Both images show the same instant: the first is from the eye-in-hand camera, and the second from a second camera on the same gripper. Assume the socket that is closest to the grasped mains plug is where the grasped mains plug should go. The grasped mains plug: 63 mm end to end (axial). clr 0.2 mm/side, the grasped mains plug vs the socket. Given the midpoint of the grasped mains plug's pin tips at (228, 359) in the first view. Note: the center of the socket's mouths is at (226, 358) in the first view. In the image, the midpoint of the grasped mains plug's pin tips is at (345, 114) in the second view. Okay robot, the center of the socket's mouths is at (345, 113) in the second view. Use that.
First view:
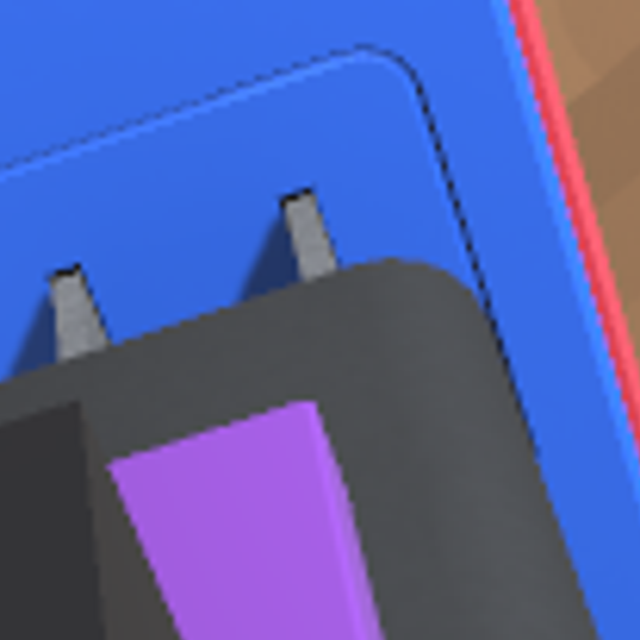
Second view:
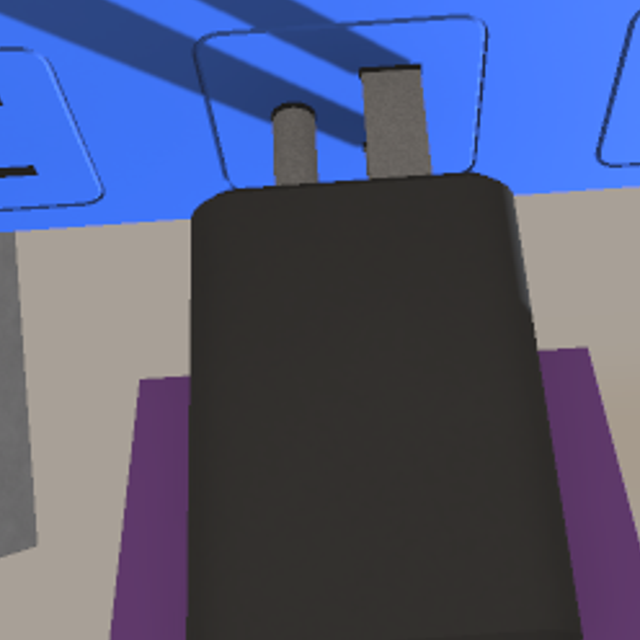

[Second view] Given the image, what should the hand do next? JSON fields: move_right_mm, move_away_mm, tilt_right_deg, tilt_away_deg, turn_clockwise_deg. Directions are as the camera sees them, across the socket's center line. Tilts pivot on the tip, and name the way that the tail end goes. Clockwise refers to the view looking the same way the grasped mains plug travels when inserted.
{"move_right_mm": 0.0, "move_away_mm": -0.1, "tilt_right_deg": 0, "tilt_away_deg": 0, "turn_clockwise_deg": 0}
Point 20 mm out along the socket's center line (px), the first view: (273, 598)
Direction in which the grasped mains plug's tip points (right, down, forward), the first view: [-0.07, -0.52, 0.85]
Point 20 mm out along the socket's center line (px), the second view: (356, 264)
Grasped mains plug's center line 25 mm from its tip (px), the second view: (359, 308)
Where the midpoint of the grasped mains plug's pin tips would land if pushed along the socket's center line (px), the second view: (345, 113)
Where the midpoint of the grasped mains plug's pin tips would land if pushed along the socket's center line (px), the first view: (228, 357)
